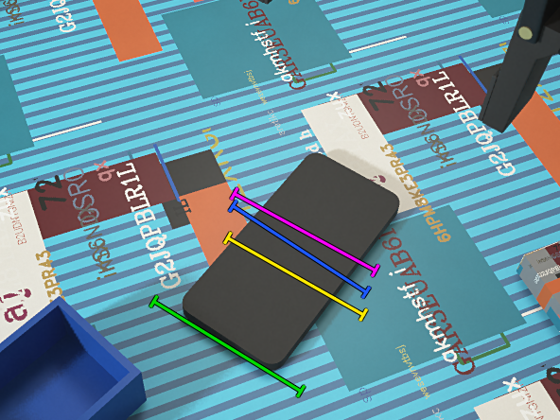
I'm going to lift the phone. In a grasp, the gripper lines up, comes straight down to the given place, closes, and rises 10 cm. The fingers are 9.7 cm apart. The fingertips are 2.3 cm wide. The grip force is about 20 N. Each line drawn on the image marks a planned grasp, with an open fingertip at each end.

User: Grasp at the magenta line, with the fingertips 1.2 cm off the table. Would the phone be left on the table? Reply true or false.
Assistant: true
